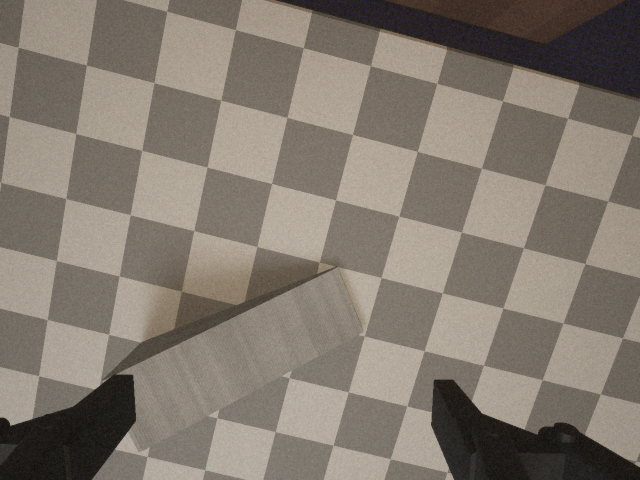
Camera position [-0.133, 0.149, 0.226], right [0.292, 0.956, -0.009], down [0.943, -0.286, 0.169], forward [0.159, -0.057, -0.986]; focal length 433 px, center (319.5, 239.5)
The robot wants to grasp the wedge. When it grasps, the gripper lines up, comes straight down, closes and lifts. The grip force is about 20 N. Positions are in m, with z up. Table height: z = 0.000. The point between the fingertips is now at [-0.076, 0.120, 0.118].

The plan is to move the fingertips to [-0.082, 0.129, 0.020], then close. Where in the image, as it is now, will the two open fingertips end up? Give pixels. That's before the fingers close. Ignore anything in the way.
[234, 277] and [397, 279]

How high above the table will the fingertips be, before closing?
0.020 m

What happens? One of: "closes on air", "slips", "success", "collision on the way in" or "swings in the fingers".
closes on air

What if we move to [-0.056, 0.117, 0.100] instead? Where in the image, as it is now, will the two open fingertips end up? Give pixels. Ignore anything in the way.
[173, 426] and [425, 431]

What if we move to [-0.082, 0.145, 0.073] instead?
[246, 301] and [465, 304]
